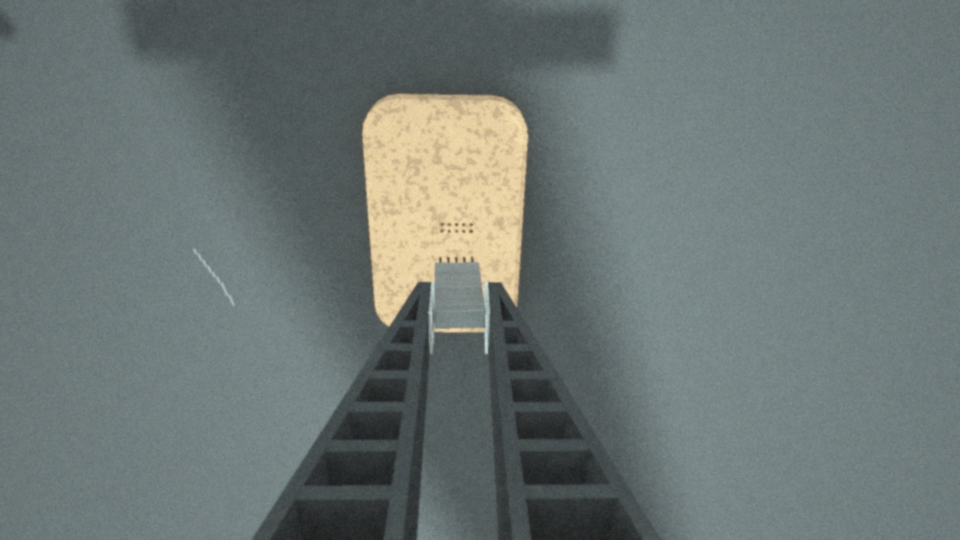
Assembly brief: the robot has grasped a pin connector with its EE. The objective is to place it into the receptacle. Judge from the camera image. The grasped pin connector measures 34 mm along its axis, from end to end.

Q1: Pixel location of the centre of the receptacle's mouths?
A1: (456, 228)
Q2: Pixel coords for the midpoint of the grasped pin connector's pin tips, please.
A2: (456, 261)
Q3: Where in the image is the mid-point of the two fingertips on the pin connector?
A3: (459, 300)
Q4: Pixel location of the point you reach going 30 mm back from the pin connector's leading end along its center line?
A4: (459, 311)
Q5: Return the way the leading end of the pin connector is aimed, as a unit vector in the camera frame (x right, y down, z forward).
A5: [-0.07, -0.48, 0.87]
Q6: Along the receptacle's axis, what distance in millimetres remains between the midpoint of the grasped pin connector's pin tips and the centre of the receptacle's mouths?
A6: 22.7 mm
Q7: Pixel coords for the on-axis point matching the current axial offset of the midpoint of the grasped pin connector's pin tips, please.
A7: (456, 257)
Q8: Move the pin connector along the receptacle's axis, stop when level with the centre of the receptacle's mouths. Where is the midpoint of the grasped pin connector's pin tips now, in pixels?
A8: (456, 231)
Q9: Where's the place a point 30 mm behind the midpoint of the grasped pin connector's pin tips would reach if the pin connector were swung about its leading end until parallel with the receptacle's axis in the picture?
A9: (455, 311)
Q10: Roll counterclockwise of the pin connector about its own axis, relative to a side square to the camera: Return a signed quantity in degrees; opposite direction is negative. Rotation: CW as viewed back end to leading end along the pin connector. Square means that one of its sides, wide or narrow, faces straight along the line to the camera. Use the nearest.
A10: -4
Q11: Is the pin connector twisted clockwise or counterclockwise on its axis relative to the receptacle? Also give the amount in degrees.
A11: 0°
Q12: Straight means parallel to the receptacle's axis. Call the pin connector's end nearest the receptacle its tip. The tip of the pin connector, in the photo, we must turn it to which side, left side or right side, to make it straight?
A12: right
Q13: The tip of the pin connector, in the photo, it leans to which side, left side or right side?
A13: left
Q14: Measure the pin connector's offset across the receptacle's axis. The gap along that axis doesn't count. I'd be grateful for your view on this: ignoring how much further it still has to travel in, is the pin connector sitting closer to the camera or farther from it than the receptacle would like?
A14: farther
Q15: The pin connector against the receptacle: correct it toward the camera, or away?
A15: toward the camera
